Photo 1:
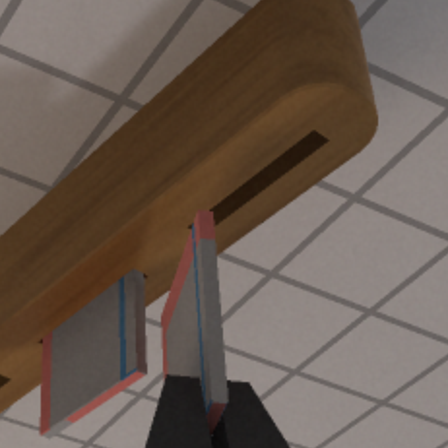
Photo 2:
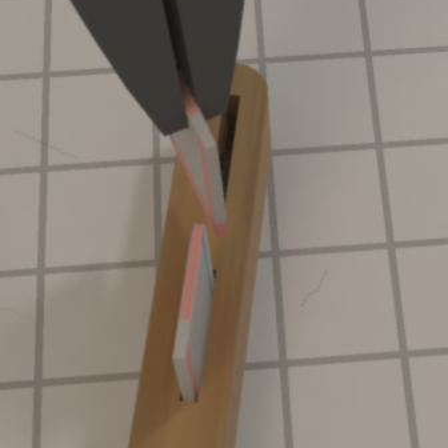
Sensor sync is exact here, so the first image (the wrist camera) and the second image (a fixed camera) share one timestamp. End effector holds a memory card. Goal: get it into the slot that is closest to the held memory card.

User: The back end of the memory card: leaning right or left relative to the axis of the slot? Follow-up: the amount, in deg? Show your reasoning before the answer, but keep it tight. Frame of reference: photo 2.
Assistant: Leading end at (197, 182)
30 mm back along its center line: (182, 93)
If it were straight, that would be at (183, 94)
The difference has a component of 0.3 px left
At about 6.25 px/mm, that's 0.3 / 6.25 = 0.0 mm
Its back end leans asin(0.0 / 30) = 0° that way
Final answer: 0 degrees

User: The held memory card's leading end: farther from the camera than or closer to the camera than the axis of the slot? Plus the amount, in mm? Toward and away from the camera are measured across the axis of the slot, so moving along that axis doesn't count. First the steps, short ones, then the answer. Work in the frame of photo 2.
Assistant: Photo 2: leading end at (197, 182), slot at (224, 150)
Photo 1: leading end at (185, 265), slot at (254, 186)
Let g be the gap along the axis, d the offset away from photo 2's camera, and s the offset to the right in photo 2
s ≈ -5.8 mm
In photo 2 it looks -5.2 mm out along the axis: 0.5 g + 0.87 d + 0.02 s = -5.2
In photo 1 it looks 10.0 mm out along the axis: 0.72 g - 0.56 d + 0.41 s = 10.0
Solving: g = 8.7 mm, d = -10.9 mm
Final answer: 10.9 mm closer

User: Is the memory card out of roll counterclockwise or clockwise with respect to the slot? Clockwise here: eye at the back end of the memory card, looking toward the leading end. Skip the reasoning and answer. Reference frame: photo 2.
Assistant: Counterclockwise
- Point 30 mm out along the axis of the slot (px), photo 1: (273, 353)
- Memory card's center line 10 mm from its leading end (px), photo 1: (188, 319)
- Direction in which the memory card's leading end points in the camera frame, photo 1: [0.05, -0.82, 0.57]
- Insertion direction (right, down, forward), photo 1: [0.05, -0.82, 0.57]
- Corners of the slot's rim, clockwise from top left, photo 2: (224, 94), (240, 95), (224, 209), (207, 208)
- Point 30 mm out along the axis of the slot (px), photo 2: (214, 63)
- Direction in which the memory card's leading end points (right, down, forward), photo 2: [-0.01, 0.51, 0.86]
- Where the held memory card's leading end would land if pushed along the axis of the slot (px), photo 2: (200, 204)
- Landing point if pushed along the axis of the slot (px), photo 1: (182, 221)

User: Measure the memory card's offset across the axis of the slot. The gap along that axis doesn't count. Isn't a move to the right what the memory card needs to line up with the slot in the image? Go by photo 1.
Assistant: Yes

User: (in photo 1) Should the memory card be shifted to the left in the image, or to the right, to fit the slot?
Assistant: It should be shifted to the right.
